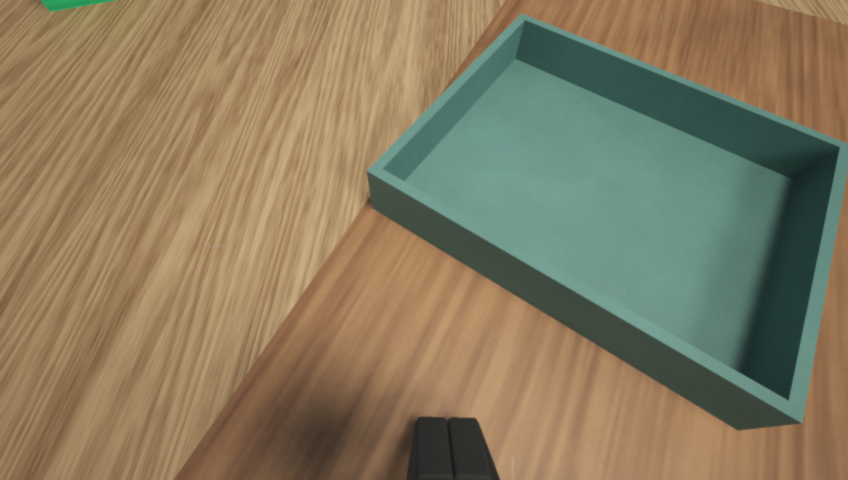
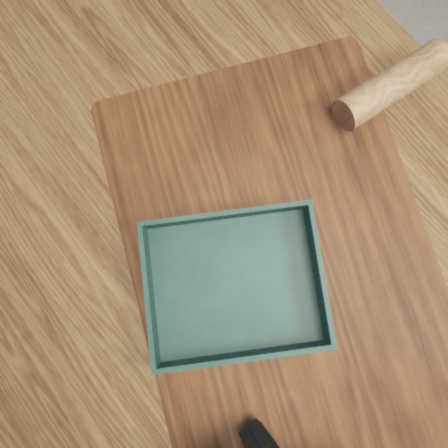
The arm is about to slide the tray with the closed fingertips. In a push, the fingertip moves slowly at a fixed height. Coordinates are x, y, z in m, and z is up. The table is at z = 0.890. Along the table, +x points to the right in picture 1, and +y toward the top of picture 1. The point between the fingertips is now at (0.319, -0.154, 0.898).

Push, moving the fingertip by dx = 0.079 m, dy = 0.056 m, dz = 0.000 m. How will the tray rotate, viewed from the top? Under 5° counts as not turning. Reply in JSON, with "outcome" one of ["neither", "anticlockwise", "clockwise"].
{"outcome": "anticlockwise"}
